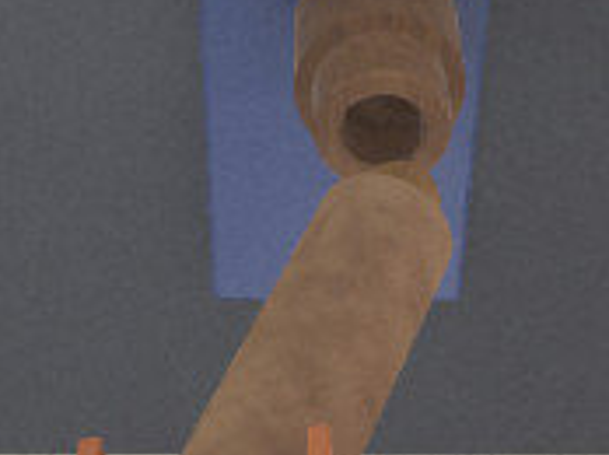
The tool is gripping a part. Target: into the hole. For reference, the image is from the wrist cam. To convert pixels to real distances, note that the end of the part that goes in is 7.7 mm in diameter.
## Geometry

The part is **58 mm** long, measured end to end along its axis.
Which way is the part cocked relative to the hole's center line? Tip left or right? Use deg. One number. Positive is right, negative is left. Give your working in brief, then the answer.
Tip at (405,192)
30 mm back along its center line: (306,389)
If it were straight, that would be at (421,401)
The difference has a component of 114.0 px left
At about 11.34 px/mm, that's 114.0 / 11.34 = 10.1 mm
Its rear end leans asin(10.1 / 30) = 20° that way, so its tip points right
Answer: 20

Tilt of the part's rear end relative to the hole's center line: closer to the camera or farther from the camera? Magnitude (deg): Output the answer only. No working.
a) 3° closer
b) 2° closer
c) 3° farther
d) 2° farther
b

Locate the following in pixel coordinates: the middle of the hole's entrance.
(382,133)

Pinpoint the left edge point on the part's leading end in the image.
(368,188)

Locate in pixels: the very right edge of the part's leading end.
(442,197)

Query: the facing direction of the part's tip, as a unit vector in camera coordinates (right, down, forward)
[0.31, -0.71, 0.63]

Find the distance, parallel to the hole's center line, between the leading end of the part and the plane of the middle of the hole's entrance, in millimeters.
10.4 mm
